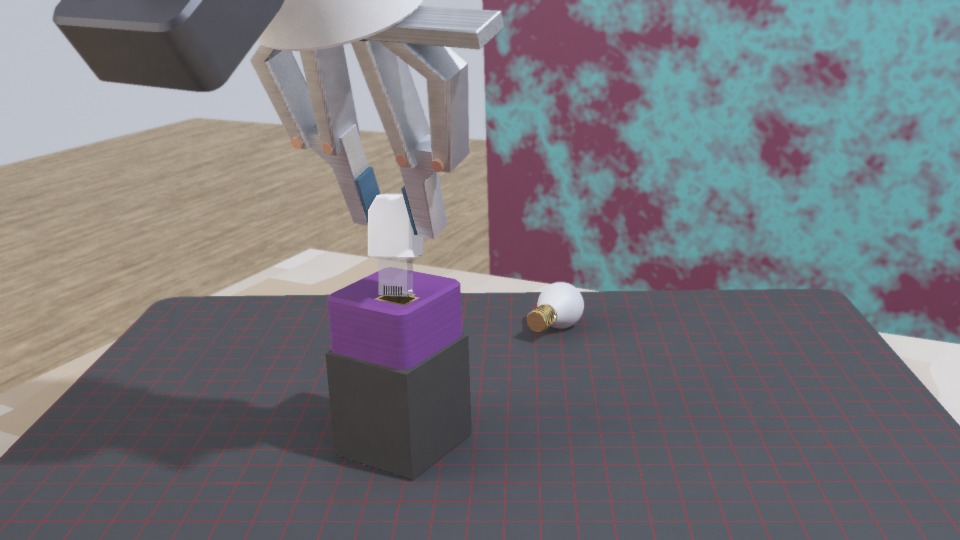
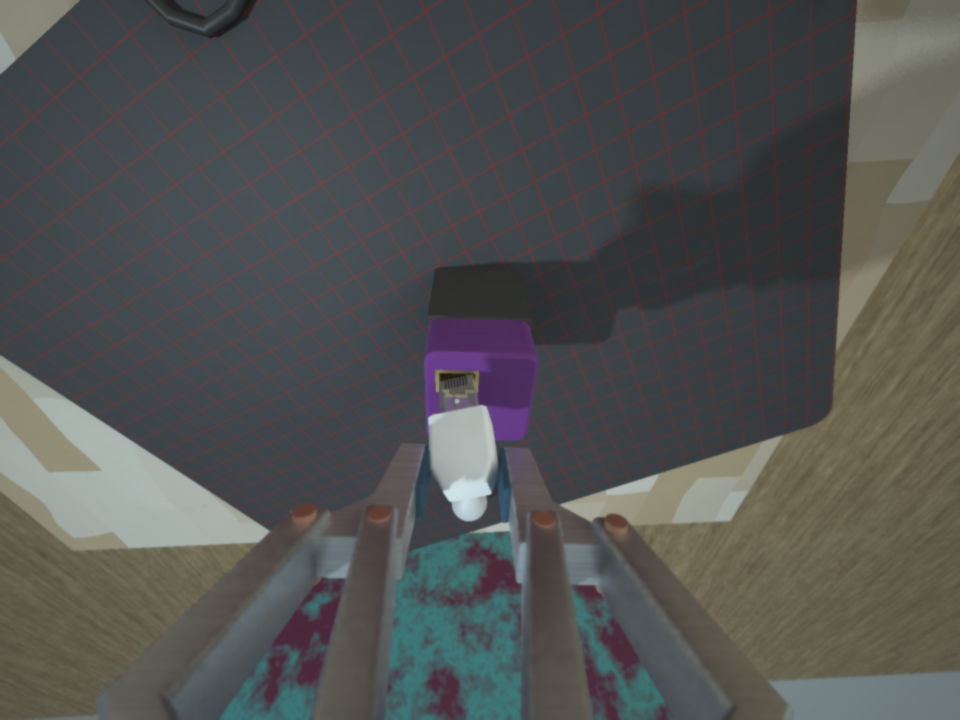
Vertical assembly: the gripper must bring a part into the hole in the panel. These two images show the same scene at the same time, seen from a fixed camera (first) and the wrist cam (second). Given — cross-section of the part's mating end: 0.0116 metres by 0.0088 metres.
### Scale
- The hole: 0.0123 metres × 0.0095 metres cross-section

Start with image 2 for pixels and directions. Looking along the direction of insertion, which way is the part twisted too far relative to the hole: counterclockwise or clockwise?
counterclockwise

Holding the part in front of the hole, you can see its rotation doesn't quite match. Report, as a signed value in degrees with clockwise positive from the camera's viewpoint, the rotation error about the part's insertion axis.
-15 degrees

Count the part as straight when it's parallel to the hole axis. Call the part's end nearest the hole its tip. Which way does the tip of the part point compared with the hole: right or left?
Left

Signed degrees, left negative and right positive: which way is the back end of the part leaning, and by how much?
+5°

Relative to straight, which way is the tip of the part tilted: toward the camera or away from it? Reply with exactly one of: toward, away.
toward
